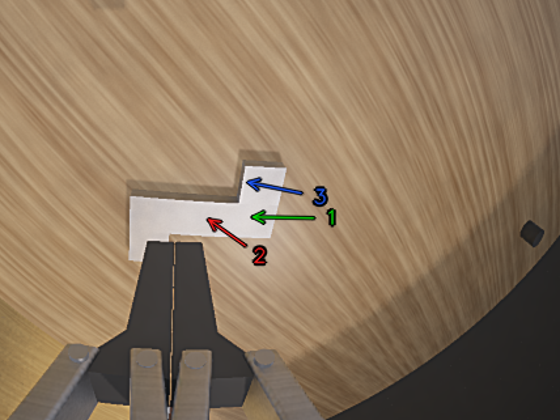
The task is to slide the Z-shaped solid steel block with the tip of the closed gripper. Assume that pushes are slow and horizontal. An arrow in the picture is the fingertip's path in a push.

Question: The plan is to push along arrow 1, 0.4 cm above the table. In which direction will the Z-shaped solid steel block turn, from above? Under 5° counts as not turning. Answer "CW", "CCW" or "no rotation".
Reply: no rotation

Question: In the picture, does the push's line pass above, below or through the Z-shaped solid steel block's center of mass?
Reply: Through it

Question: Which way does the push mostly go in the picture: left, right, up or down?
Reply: left

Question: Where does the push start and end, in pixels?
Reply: From [313, 218] to [253, 217]
